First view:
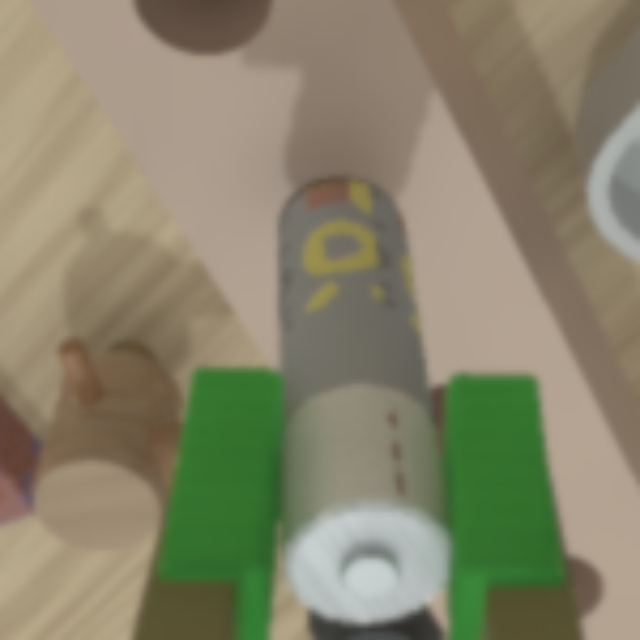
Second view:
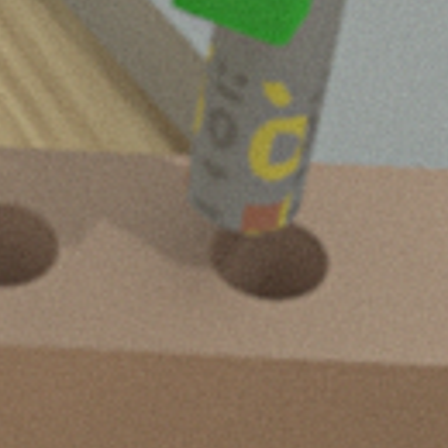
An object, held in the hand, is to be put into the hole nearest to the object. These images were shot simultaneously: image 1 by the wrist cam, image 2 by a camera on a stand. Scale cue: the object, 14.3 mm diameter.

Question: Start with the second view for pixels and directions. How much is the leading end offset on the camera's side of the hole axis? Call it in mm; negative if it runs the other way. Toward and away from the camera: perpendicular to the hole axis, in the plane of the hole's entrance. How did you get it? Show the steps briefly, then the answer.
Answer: The second view: leading end at (242, 196), hole at (269, 257)
The first view: leading end at (341, 234), hole at (341, 231)
Let g be the gap along the axis, d the offset away from the second view's camera, and s the offset to the right in the second view
s ≈ -4.6 mm
In the second view it looks 6.6 mm out along the axis: 0.72 g + 0.69 d + 0.01 s = 6.6
In the first view it looks 0.0 mm across the axis (right is positive): 0.95 d + 0.3 s = 0.0
Solving: g = 7.8 mm, d = 1.5 mm
Final answer: -1.5
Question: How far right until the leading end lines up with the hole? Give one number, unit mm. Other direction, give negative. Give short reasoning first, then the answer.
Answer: Leading end at (242, 196), hole at (269, 257)
Gap along the axis ≈ 7.8 mm
Pushed straight in, it lands at (233, 242)
Its miss has a component of 37.6 px left
Scale that way ≈ 8.12 px/mm
Offset = 37.6 / 8.12 = 4.6 mm
Final answer: 4.6
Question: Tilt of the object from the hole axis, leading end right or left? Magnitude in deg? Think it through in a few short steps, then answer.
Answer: Leading end at (242, 196)
20 mm back along its center line: (269, 61)
If it were straight, that would be at (266, 69)
The difference has a component of 1.1 px right
At about 8.69 px/mm, that's 1.1 / 8.69 = 0.1 mm
Its rear end leans asin(0.1 / 20) = 0° that way
Final answer: 0°
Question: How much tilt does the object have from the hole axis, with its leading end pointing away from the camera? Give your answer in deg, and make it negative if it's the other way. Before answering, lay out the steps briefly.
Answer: Leading end at (242, 196)
20 mm back along its center line: (269, 61)
If it were straight, that would be at (266, 69)
The difference has a component of 8.3 px farther from the camera
At about 5.62 px/mm, that's 8.3 / 5.62 = 1.5 mm
Its rear end leans asin(1.5 / 20) = 4° that way, so its leading end points closer to the camera
Final answer: -4
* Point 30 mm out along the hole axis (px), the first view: (333, 398)
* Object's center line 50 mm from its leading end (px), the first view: (369, 566)
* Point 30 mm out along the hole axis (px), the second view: (307, 69)
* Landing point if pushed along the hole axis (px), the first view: (343, 196)
